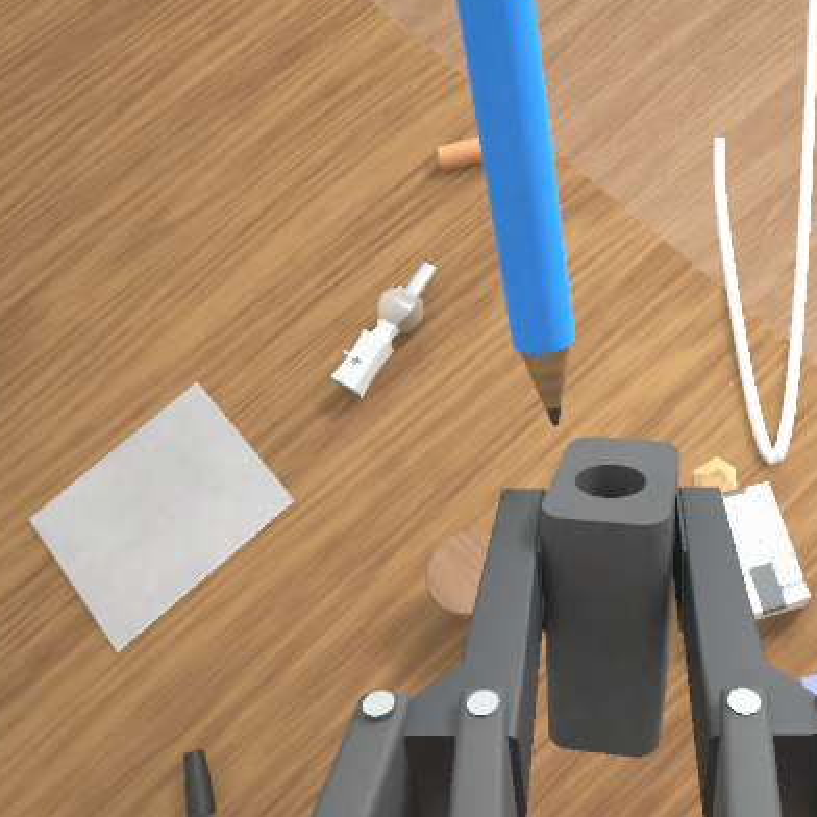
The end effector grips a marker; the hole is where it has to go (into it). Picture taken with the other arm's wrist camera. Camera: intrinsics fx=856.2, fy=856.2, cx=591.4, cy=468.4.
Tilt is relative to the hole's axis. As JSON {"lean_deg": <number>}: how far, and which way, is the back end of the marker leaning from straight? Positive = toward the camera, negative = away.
{"lean_deg": 4}
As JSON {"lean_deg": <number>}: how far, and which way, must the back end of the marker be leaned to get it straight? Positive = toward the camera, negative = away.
{"lean_deg": -4}
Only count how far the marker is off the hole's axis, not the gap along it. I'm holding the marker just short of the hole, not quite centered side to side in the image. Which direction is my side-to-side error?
Leftward.
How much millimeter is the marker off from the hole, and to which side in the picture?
10 mm to the left
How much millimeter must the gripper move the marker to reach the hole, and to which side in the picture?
10 mm to the right
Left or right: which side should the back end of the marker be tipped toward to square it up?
Right
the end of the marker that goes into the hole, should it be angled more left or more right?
left
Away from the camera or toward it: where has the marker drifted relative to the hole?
Away from it
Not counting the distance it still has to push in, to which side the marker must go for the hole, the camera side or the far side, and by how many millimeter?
To the camera side, 5 mm.
